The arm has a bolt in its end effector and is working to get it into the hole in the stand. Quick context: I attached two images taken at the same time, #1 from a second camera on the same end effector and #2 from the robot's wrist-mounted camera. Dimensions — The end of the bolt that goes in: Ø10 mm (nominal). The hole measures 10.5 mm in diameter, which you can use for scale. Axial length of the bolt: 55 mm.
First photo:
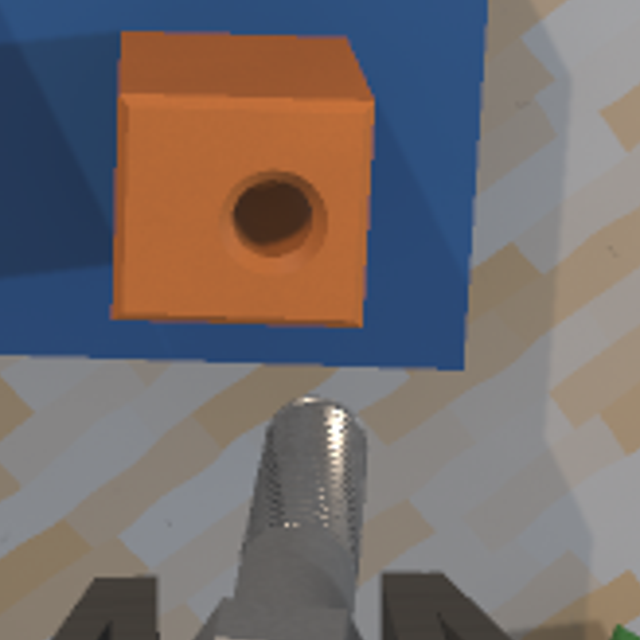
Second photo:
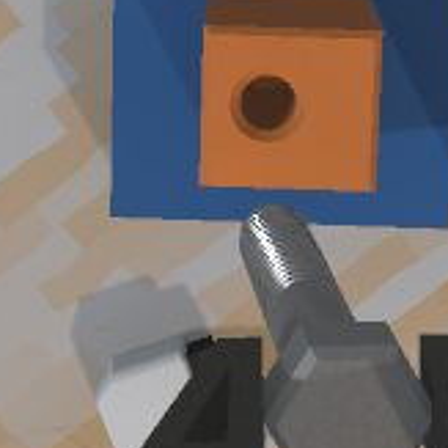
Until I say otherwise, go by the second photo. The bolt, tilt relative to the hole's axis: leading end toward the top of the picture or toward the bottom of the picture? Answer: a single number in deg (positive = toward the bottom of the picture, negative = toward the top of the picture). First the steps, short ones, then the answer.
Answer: Leading end at [273, 236]
50 mm back along its center line: [343, 400]
If it were straight, that would be at [278, 402]
The difference has a component of 1.0 px toward the top of the picture
At about 9.14 px/mm, that's 1.0 / 9.14 = 0.1 mm
Its back end leans asin(0.1 / 50) = 0° that way
=> 0
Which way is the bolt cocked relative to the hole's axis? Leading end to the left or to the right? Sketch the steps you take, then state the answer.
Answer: Leading end at [273, 236]
50 mm back along its center line: [343, 400]
If it were straight, that would be at [278, 402]
The difference has a component of 65.3 px to the right
At about 9.75 px/mm, that's 65.3 / 9.75 = 6.7 mm
Its back end leans asin(6.7 / 50) = 8° that way, so its leading end points to the left
=> left
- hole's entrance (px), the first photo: [273, 223]
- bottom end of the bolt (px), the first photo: [316, 442]
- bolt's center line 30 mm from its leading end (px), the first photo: [296, 587]
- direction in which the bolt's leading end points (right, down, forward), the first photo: [0.17, -0.22, 0.96]
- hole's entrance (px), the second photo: [268, 105]
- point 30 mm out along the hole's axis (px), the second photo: [269, 151]
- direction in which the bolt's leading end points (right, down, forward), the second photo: [-0.10, -0.16, 0.98]
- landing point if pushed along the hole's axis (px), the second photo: [268, 104]
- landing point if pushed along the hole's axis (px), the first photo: [272, 223]
